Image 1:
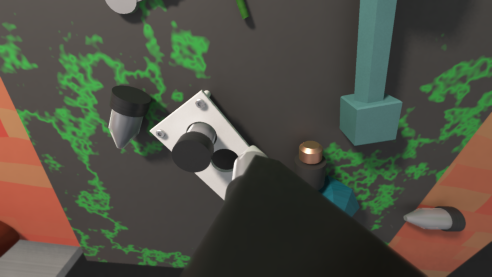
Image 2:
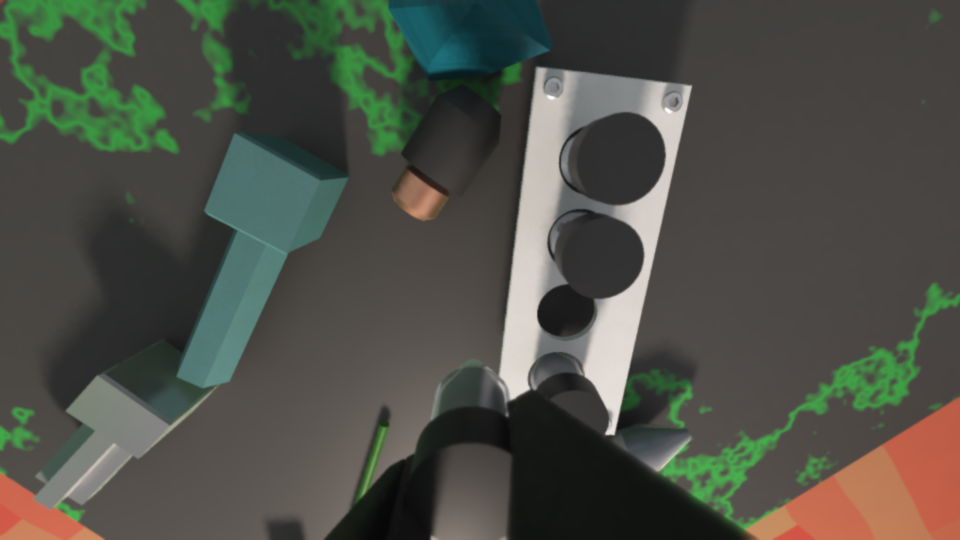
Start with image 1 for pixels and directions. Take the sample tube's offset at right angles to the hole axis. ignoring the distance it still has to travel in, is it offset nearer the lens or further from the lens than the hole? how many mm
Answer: nearer the lens, 28.4 mm
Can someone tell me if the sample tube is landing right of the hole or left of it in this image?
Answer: It's landing right of it.
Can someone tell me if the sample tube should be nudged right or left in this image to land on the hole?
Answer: It should be nudged left.
